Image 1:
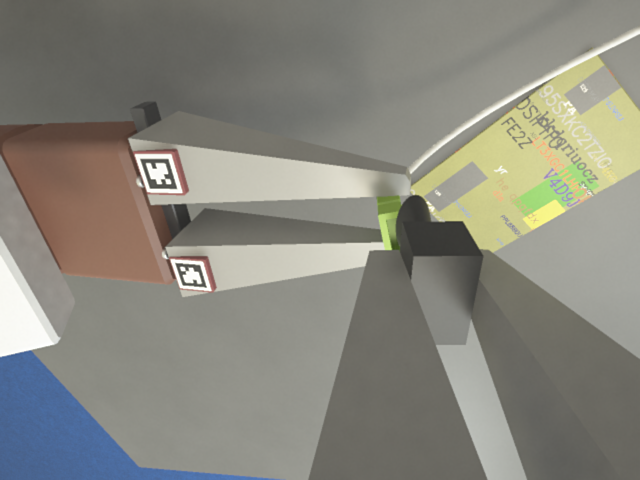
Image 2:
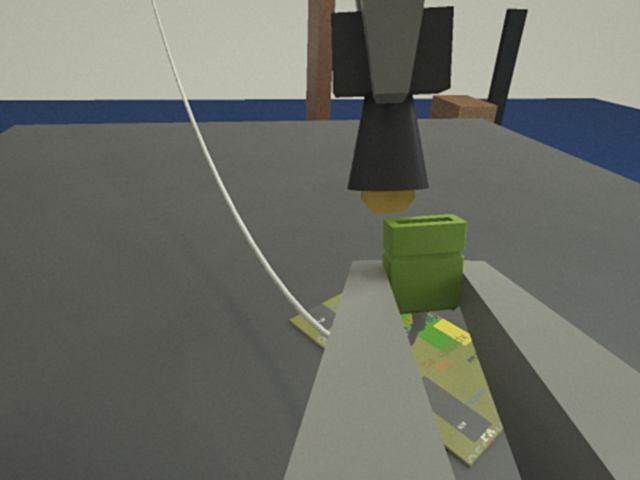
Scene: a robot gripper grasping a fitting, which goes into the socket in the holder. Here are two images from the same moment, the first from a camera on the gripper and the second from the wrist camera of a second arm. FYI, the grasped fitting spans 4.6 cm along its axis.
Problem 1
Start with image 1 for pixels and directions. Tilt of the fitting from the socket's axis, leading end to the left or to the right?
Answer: left

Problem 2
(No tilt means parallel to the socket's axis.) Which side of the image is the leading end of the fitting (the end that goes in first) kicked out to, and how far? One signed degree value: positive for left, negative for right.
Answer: 4°

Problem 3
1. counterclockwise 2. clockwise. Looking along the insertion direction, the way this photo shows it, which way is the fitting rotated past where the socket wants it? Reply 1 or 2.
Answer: 2

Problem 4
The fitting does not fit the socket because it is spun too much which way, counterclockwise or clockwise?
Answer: clockwise

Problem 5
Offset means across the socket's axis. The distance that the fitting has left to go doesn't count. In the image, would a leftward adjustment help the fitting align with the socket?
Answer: Yes

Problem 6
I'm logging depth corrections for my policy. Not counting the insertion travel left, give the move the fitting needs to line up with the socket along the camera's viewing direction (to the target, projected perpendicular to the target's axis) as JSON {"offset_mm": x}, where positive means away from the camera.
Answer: {"offset_mm": 8}

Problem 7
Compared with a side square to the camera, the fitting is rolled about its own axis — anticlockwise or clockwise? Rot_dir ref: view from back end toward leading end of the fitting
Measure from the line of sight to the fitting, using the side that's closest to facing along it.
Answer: clockwise
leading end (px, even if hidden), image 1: (409, 215)
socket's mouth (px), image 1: (394, 237)
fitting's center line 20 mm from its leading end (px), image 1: (420, 247)
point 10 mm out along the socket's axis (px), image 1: (396, 252)
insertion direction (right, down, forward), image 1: [0.08, -0.51, 0.86]
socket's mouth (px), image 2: (424, 220)
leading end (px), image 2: (387, 212)
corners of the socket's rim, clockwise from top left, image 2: (394, 220), (448, 216), (454, 220), (398, 224)
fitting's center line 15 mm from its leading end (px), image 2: (388, 153)
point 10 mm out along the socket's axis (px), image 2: (426, 180)
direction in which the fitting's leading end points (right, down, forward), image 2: [0.03, 0.97, 0.25]
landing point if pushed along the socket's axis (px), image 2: (387, 216)
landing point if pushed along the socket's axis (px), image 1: (409, 214)

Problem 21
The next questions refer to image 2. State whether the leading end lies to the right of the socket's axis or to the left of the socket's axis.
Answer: left

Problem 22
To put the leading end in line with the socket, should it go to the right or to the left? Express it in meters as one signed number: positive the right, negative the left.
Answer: +0.009
